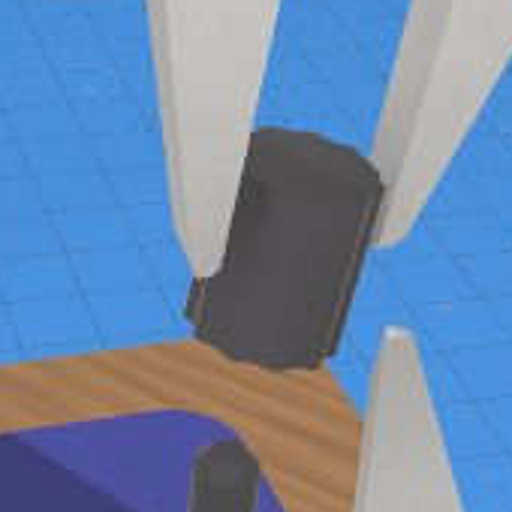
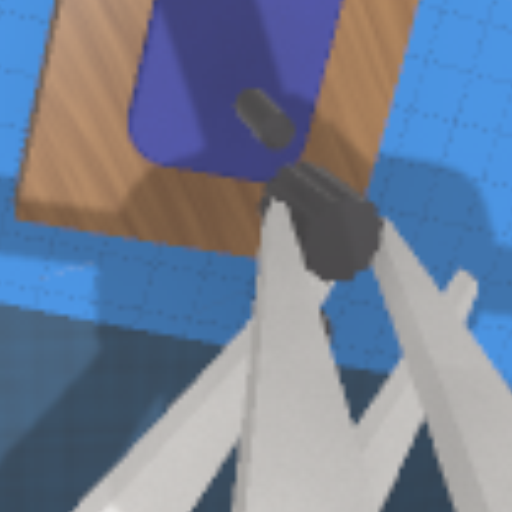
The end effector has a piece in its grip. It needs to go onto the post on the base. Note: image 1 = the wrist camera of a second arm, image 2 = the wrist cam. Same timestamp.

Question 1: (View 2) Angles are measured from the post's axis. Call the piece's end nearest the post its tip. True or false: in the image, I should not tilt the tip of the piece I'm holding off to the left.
True
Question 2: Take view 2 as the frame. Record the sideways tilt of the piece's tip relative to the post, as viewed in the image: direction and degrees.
Left, 10°
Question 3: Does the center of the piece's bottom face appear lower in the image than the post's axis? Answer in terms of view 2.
Yes
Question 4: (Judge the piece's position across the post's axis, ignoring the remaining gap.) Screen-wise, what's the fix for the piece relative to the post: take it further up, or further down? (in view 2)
Take it further up on the screen.
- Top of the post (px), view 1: (228,451)
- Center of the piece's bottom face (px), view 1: (260,328)
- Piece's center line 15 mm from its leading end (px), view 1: (300,184)
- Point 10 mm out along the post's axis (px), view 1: (236,369)
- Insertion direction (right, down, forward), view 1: [-0.03, 0.86, 0.52]
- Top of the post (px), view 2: (279,134)
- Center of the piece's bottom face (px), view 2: (297,201)
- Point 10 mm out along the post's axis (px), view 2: (294,151)
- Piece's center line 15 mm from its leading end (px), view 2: (338,235)
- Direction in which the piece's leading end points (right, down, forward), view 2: [-0.24, -0.29, 0.93]
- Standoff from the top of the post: 19.1 mm
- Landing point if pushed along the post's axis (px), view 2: (268,165)
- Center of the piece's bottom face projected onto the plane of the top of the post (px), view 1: (244,490)
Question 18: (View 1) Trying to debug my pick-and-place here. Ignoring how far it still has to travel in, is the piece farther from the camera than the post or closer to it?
Closer
